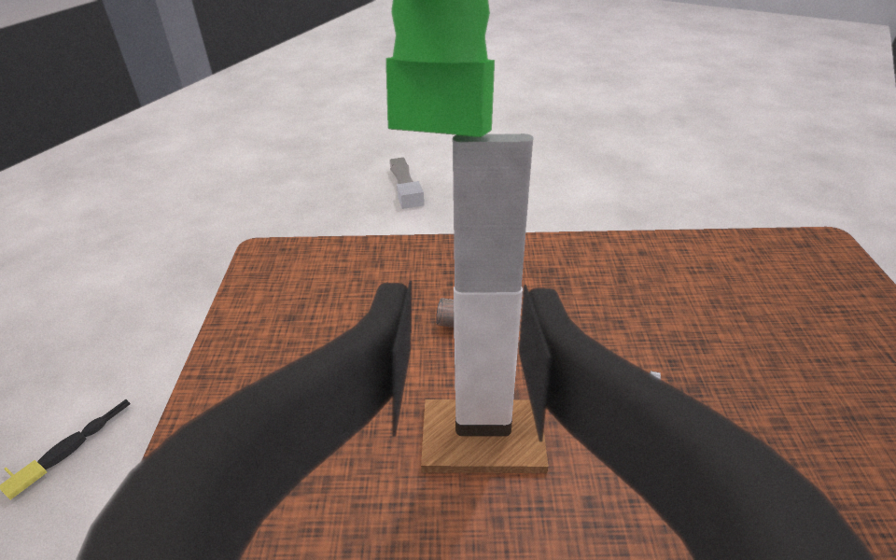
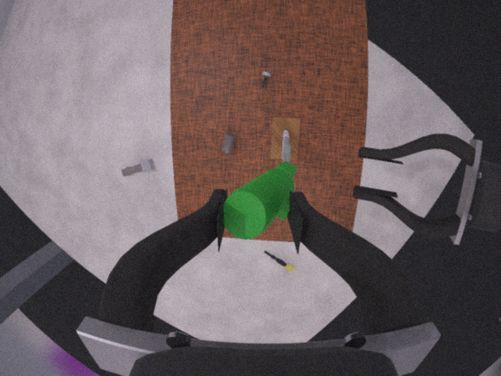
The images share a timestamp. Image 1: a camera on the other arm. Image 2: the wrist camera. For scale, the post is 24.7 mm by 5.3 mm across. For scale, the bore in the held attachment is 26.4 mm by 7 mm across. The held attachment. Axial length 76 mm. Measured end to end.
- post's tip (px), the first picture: x=492, y=137
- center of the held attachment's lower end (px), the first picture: x=439, y=130
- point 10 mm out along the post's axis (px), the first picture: x=493, y=106
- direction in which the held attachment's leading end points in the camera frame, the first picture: [-0.01, 0.91, 0.42]
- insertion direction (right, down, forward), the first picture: [0.02, 0.77, 0.64]
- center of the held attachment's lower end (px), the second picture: x=283, y=181
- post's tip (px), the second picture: x=286, y=160
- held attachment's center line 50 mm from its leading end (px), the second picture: x=261, y=200
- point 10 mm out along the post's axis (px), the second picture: x=286, y=162
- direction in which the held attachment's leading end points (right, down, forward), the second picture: [0.38, -0.25, 0.89]
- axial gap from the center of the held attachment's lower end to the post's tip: 2.3 mm
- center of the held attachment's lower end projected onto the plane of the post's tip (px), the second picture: x=283, y=180
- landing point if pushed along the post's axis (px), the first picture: x=439, y=137
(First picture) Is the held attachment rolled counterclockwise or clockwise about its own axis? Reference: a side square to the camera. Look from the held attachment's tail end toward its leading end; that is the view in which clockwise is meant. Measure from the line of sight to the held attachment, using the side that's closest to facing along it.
clockwise
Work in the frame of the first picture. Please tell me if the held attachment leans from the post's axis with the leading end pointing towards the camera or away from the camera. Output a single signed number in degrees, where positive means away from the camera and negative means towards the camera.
-15
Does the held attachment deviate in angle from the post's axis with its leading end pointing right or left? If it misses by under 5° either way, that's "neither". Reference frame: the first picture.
neither
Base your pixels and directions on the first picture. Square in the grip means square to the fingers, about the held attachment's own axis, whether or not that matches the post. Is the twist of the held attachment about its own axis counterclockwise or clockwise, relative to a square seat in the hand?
clockwise
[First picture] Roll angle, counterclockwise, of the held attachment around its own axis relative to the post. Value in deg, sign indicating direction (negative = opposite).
-19
